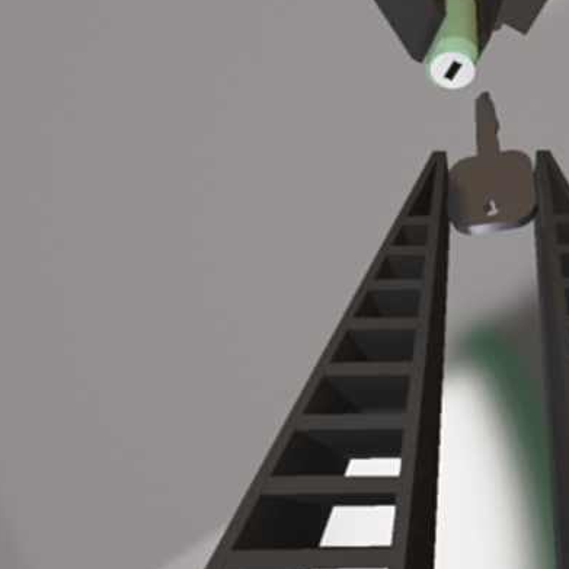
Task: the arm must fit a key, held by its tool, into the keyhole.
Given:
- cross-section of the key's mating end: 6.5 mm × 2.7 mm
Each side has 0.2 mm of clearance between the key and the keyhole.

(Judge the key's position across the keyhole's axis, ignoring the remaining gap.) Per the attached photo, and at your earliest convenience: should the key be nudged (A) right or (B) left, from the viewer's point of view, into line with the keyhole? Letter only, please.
B
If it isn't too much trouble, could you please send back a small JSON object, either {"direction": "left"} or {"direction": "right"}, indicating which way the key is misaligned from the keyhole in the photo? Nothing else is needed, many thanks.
{"direction": "right"}
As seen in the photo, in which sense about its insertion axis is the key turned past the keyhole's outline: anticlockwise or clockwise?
clockwise
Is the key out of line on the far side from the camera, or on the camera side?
On the far side from the camera, 6.0 mm.
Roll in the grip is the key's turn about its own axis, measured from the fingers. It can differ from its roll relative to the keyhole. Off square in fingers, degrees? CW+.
-11.3°
